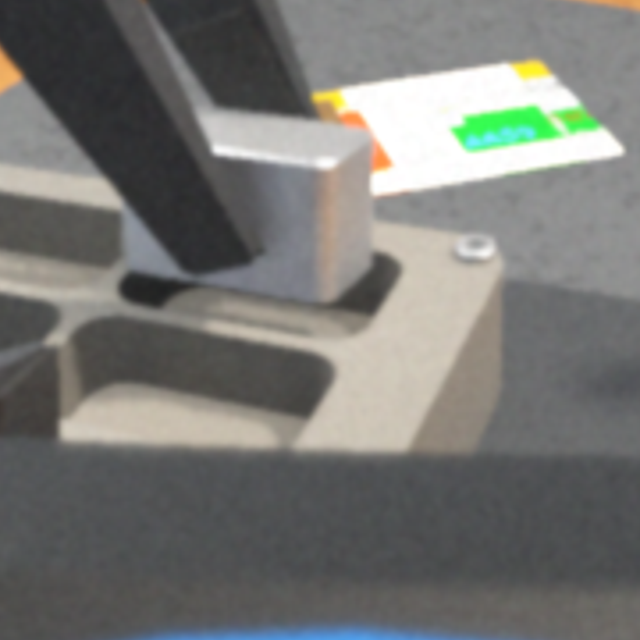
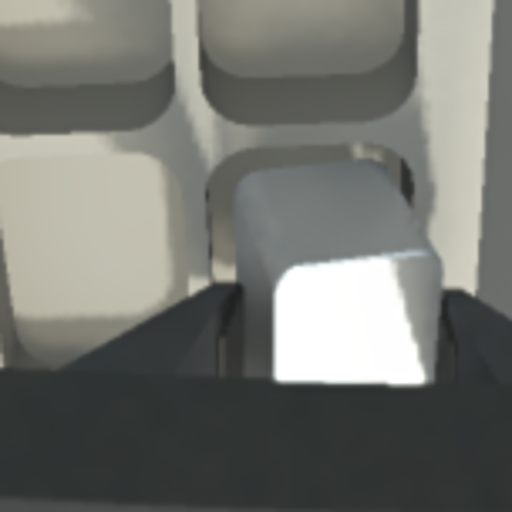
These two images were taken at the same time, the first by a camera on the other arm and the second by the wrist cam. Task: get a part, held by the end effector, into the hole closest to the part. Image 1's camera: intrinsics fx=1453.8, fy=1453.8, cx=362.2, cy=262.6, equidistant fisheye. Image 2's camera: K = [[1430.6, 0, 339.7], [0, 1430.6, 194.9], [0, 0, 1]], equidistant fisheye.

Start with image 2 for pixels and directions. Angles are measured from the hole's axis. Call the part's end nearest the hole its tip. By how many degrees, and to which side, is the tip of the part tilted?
10° to the left
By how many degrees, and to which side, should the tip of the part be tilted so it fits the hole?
10° to the right
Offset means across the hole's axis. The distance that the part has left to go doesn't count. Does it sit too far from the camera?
No.
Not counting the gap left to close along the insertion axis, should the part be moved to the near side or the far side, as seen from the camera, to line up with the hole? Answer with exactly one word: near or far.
far
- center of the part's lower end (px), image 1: (247, 265)
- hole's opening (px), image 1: (259, 277)
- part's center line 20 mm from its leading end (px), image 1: (246, 149)
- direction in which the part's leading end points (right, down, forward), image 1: [-0.02, 0.93, 0.38]
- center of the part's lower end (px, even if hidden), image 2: (310, 285)
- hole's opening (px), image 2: (311, 288)
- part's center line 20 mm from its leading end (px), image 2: (350, 375)
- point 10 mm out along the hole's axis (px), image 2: (316, 332)
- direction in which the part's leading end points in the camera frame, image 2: [-0.26, -0.50, 0.83]
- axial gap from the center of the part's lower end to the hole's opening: 2 mm
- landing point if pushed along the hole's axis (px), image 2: (309, 276)
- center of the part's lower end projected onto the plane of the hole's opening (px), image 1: (248, 276)
